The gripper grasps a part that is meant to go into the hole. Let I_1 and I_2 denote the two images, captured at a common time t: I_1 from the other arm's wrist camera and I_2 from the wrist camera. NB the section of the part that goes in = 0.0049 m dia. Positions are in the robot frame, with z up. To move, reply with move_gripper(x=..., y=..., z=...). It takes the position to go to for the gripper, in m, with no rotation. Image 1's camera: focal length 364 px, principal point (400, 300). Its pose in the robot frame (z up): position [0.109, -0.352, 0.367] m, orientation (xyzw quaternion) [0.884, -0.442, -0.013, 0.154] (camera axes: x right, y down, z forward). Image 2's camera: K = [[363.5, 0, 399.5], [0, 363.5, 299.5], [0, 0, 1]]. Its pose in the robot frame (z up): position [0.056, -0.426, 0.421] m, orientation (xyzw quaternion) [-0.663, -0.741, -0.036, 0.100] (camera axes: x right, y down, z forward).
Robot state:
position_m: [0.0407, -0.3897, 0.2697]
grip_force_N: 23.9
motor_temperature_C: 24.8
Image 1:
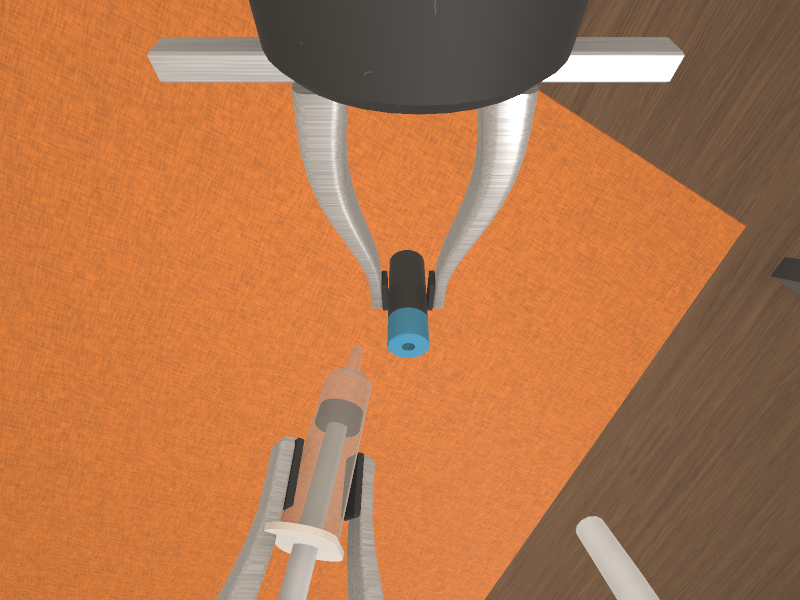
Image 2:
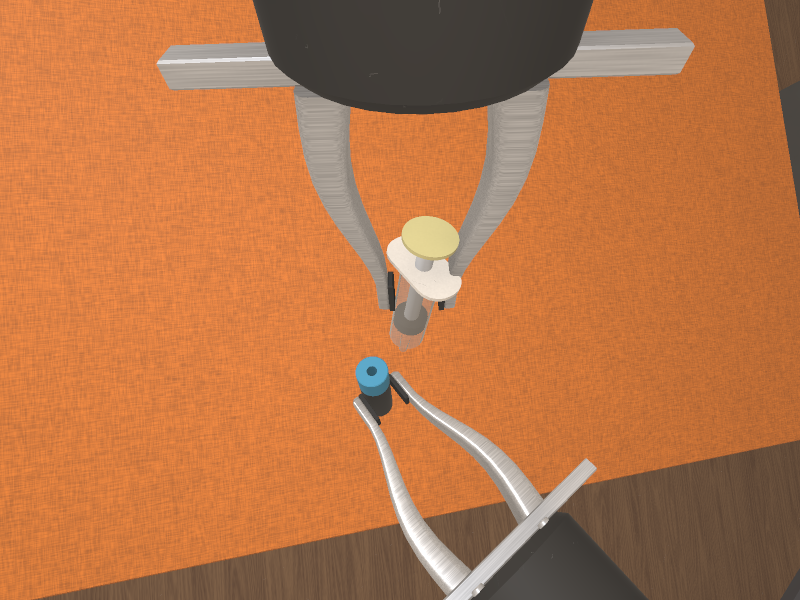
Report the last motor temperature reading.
24.8 C

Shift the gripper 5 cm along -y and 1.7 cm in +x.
move_gripper(x=0.0577, y=-0.4397, z=0.2697)
